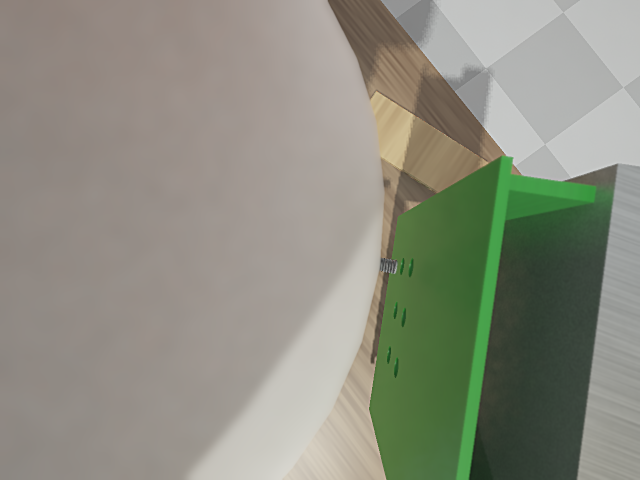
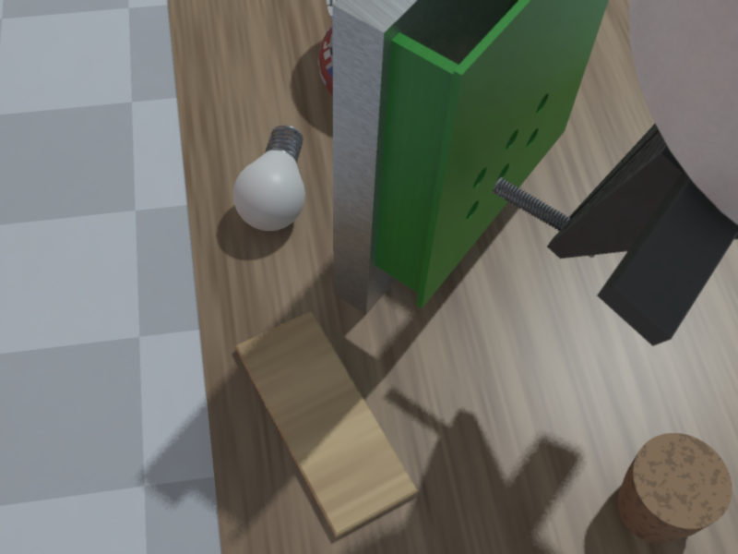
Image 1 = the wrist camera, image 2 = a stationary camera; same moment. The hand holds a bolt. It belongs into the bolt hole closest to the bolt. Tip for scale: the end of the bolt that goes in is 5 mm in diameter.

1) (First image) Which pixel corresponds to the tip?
[395, 266]
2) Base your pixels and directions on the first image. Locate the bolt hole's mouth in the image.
[411, 267]
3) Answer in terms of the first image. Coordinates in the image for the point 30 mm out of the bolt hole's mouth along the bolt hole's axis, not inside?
[322, 253]
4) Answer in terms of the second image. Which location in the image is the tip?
[497, 185]
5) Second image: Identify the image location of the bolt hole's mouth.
[479, 178]
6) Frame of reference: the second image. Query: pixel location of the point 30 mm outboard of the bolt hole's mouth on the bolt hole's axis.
[575, 233]
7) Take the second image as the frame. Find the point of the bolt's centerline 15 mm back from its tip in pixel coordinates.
[544, 212]
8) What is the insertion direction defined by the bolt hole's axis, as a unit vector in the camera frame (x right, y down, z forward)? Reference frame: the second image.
[-0.81, -0.52, 0.28]
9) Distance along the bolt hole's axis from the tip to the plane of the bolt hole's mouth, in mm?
5.2 mm
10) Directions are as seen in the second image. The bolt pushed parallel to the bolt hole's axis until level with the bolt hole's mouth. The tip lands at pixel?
[481, 175]
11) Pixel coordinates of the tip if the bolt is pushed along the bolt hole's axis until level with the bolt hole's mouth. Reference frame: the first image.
[411, 269]
